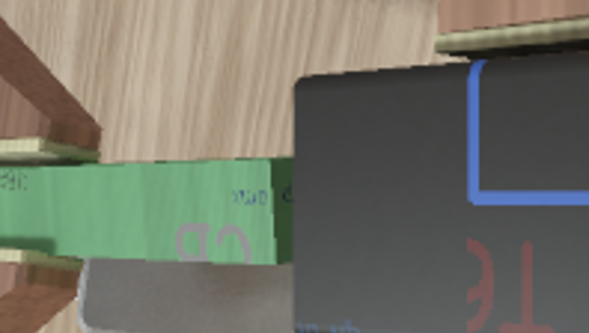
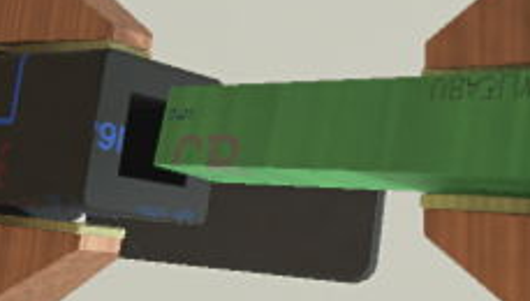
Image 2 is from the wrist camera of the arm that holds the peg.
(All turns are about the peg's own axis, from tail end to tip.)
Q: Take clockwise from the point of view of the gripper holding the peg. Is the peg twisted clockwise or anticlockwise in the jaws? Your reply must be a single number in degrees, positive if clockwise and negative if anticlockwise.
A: 14.4
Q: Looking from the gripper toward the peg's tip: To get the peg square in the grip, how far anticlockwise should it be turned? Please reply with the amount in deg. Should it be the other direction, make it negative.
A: 14.4
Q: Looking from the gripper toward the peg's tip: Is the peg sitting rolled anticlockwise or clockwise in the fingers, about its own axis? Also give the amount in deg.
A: 14.4° clockwise
